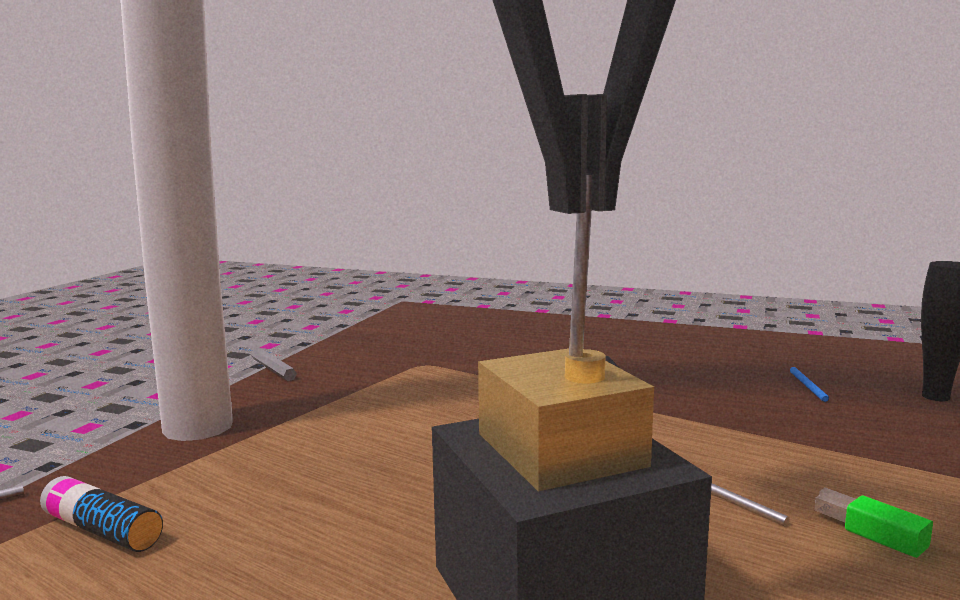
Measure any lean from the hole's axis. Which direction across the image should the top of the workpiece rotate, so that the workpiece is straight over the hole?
Left
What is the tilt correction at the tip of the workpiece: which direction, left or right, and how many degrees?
Right, 2.3°
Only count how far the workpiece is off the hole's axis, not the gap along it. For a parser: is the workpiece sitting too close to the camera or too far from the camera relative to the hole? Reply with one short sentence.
It is too close to the camera.
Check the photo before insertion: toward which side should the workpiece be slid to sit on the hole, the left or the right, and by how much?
The right, 3.2 mm
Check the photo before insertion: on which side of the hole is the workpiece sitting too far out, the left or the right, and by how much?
The left, 3.2 mm
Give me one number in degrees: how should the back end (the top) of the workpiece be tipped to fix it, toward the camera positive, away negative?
-3.5°
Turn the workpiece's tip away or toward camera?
toward
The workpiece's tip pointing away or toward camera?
away
